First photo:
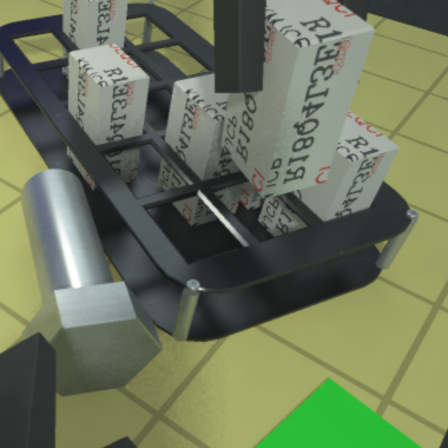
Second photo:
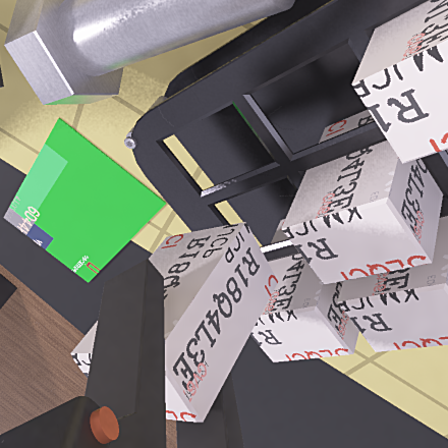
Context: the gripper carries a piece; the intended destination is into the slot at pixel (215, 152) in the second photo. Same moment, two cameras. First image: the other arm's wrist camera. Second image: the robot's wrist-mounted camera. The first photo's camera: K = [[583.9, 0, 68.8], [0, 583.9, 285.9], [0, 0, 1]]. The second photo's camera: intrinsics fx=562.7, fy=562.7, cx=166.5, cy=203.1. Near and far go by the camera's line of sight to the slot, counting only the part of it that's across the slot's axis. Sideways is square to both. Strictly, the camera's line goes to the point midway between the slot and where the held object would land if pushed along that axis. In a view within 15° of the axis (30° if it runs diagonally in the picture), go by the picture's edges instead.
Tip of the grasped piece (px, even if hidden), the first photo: (270, 164)
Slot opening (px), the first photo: (193, 225)
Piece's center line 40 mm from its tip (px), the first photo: (298, 42)
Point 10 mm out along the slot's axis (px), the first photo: (199, 201)
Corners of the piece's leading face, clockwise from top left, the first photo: (224, 147), (275, 134), (320, 183), (264, 198)
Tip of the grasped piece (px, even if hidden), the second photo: (221, 256)
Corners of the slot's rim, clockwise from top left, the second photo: (160, 142), (231, 105), (274, 163), (201, 193)
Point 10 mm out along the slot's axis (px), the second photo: (202, 172)
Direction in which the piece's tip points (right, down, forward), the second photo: [0.48, -0.54, 0.69]
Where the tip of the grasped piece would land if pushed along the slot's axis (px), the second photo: (246, 209)
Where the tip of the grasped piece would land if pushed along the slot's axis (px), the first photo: (253, 216)
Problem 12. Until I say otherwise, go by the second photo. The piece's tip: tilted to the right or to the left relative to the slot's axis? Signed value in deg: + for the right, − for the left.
5
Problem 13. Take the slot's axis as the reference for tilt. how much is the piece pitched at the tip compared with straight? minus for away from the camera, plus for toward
-3°
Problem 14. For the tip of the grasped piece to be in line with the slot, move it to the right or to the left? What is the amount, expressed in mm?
Left, 16.4 mm
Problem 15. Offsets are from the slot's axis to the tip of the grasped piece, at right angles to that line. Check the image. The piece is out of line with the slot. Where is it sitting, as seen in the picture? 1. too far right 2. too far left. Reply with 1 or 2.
1
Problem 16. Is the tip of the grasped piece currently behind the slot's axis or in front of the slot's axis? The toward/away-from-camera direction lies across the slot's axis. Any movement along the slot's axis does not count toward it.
Behind
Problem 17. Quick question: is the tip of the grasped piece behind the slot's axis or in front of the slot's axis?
Behind
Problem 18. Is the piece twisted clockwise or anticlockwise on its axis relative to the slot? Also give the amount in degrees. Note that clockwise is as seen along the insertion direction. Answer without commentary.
Clockwise, 7°
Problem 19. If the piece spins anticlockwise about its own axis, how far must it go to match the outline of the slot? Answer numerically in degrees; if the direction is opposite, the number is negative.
7
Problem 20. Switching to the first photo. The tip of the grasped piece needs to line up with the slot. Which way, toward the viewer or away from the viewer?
Toward
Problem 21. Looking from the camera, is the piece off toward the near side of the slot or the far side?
Far side
